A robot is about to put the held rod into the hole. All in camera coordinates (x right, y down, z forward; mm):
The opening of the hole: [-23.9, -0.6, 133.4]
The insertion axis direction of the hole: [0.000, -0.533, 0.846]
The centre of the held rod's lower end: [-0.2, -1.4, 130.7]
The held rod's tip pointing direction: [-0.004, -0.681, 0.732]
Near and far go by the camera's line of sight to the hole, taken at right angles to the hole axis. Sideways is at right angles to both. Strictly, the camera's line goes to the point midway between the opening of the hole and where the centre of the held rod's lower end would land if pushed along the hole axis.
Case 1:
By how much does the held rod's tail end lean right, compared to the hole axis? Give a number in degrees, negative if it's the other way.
2
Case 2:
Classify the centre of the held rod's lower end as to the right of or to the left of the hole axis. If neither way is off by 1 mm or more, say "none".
Right
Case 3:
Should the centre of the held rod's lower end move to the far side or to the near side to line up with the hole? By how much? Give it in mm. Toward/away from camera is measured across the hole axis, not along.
6.1 mm to the far side
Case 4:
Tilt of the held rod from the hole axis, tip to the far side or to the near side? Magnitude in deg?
11° to the near side
